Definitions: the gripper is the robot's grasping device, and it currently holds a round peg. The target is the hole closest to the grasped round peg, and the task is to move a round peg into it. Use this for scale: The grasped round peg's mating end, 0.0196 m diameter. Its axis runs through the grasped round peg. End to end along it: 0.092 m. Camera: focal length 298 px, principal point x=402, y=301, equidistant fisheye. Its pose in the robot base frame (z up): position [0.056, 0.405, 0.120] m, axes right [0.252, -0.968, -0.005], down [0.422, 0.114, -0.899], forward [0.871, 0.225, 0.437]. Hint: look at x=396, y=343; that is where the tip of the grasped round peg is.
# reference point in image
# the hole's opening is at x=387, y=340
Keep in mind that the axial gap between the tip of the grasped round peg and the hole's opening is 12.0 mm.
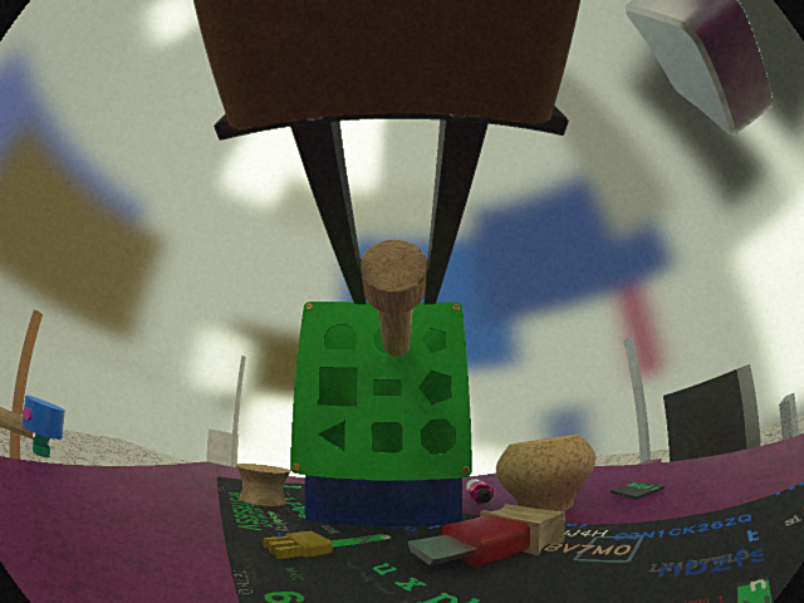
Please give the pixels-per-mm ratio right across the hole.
1.3

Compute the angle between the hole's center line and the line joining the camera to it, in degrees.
19°

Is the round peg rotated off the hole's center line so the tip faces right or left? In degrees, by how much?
Right, 1°

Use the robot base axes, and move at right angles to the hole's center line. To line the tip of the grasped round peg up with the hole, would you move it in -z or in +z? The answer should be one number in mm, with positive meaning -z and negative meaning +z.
-6.7

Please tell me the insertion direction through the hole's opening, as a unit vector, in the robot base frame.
[0.96, 0.27, 0.00]

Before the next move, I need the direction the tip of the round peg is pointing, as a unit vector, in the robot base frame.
[0.96, 0.25, -0.09]

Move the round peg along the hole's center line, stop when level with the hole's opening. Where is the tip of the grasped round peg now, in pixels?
x=396, y=348

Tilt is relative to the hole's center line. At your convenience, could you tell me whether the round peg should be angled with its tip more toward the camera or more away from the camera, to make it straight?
Away

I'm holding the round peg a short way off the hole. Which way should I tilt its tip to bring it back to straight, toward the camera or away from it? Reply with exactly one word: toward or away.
away

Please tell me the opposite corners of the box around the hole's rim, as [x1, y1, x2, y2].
[373, 327, 401, 353]

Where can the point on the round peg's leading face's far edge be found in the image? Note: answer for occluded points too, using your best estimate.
x=396, y=331

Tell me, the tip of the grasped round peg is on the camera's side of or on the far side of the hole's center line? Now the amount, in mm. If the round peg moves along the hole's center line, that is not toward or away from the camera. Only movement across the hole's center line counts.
Camera's side, 7.1 mm

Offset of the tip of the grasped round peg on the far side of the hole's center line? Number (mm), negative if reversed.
-7.1

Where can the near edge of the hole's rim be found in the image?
x=388, y=353

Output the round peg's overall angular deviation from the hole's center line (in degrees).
5°
